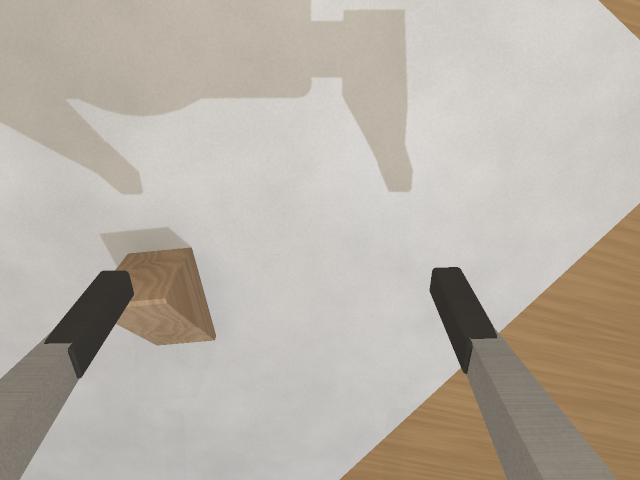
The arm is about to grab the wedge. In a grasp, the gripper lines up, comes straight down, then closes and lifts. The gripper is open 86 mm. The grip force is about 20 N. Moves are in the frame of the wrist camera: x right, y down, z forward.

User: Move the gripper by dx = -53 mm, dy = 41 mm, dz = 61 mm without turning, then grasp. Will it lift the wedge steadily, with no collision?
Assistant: No

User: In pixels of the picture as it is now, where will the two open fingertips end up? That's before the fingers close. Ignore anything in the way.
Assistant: [70, 364] and [271, 361]

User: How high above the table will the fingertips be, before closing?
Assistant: 11 mm

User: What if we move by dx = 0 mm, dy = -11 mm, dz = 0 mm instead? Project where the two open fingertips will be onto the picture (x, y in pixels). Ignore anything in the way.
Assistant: [132, 243] and [430, 240]

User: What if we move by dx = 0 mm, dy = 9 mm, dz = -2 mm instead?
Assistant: [130, 313] and [431, 310]

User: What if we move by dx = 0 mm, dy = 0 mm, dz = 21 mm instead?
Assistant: [159, 276] and [414, 274]
